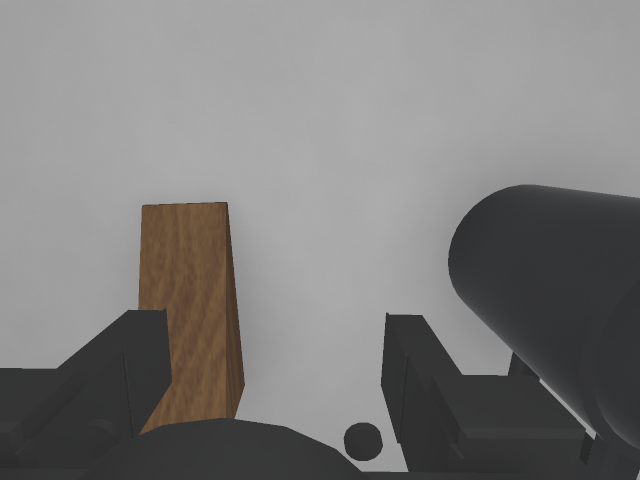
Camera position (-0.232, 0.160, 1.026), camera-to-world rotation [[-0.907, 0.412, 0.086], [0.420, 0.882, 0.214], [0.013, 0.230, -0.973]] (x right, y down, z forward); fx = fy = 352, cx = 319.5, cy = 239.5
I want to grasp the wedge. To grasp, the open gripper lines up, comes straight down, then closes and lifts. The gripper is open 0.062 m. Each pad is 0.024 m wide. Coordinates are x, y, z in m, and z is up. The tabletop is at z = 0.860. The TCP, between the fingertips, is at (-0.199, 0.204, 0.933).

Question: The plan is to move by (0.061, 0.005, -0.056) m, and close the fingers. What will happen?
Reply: It's held firmly, and lifts cleanly.

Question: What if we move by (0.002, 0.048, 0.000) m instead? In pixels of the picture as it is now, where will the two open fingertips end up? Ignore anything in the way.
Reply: (240, 471) and (433, 472)

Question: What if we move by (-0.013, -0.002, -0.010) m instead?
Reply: (213, 307) and (411, 310)

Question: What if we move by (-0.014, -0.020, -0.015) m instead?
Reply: (195, 252) and (390, 256)

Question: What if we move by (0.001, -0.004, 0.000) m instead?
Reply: (158, 337) and (373, 341)

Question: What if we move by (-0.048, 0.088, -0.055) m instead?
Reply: (394, 396) and (521, 398)

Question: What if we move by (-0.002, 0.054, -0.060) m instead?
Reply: (279, 371) and (405, 373)

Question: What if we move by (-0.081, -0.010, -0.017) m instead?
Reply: (402, 190) and (600, 194)
